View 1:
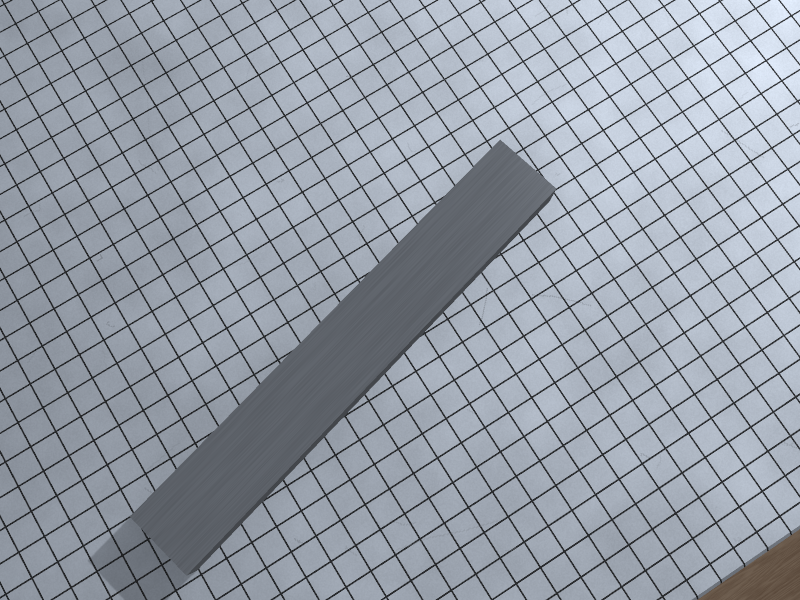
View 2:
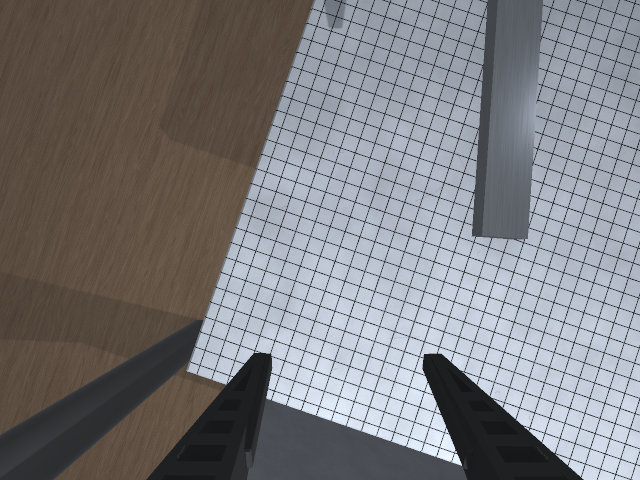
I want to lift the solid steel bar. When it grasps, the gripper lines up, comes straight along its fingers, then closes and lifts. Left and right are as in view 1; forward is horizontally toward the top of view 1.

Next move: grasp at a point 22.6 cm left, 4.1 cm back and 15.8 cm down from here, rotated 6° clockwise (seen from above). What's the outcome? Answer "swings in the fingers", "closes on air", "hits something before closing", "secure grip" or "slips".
secure grip
